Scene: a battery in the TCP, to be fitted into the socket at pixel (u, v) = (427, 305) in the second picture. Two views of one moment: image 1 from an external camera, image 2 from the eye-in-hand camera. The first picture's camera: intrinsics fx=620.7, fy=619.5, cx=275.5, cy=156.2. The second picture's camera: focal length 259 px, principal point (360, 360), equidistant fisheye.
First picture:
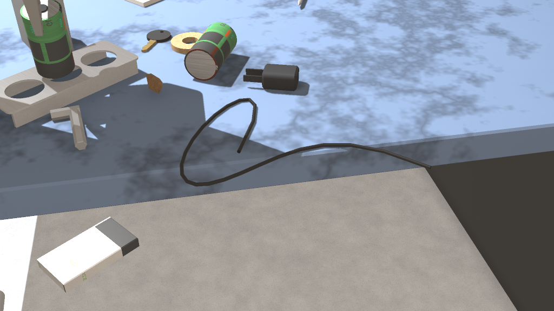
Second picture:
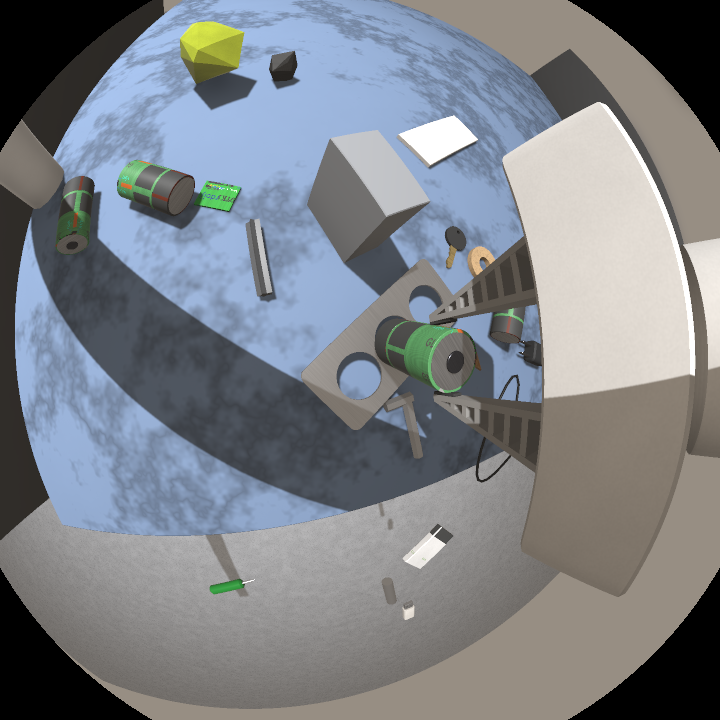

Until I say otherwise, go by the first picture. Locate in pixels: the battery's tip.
(56, 67)

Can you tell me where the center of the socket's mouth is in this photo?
(98, 58)

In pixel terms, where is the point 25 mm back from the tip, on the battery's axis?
(50, 44)

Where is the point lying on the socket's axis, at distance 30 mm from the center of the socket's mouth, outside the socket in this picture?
(93, 28)

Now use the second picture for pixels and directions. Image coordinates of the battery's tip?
(395, 342)

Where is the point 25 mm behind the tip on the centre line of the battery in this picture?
(415, 348)

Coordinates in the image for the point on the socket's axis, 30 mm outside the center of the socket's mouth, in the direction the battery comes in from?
(451, 299)

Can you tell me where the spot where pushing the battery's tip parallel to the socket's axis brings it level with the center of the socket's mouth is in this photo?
(391, 342)

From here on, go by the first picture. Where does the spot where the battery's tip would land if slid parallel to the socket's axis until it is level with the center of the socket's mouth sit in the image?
(57, 74)

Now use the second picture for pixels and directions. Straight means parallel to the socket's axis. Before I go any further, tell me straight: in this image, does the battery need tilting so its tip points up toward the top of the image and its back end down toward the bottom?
No

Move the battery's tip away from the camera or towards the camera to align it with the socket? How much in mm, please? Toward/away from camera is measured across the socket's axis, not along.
38 mm away

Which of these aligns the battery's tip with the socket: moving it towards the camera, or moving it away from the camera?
away
